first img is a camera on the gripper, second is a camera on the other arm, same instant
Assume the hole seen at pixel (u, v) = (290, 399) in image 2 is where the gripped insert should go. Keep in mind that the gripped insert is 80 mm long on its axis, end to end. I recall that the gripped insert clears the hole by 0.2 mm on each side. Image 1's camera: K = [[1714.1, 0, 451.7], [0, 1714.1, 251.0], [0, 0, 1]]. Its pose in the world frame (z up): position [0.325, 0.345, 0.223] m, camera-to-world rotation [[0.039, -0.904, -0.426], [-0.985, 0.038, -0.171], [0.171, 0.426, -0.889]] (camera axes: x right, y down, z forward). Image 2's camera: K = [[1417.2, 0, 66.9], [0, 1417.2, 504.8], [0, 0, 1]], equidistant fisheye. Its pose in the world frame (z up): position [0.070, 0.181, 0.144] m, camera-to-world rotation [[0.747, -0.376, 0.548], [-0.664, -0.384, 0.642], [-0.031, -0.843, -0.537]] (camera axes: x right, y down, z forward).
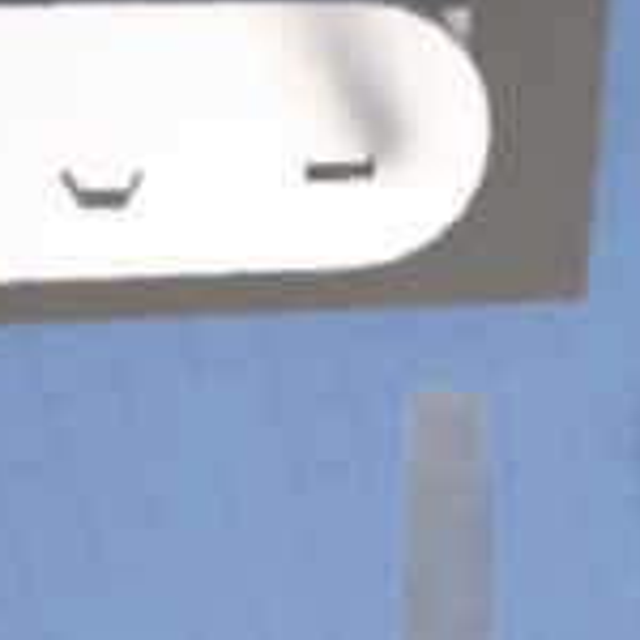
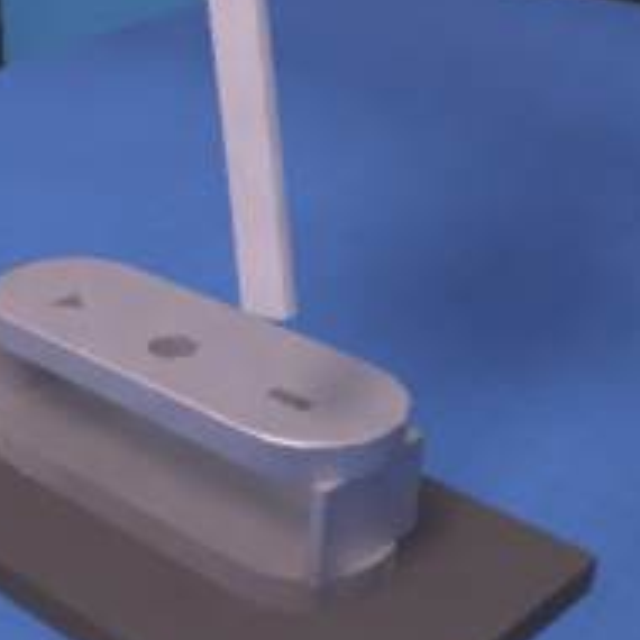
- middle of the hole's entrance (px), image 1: [339, 169]
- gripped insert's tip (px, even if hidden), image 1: [447, 395]
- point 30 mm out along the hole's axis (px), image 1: [369, 273]
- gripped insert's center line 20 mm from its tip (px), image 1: [446, 486]
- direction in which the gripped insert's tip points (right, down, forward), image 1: [0.00, -0.42, 0.91]
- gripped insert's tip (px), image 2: [269, 316]
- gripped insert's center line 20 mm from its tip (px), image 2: [257, 191]
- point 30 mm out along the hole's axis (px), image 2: [298, 241]
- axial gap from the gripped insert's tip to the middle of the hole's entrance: 25 mm
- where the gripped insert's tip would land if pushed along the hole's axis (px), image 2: [263, 457]
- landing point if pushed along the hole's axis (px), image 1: [414, 298]

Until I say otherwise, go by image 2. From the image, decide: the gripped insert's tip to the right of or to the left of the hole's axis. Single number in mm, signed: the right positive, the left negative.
-4

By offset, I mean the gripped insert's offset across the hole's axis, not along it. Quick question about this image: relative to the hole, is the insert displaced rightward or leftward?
It's displaced leftward.

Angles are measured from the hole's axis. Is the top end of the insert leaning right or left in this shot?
Left.

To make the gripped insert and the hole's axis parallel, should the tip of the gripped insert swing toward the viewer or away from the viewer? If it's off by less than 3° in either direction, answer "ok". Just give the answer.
away

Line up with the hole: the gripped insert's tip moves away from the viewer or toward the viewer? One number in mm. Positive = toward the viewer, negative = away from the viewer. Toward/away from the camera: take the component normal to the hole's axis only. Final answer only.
-21

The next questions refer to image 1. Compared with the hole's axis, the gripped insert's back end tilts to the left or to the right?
left
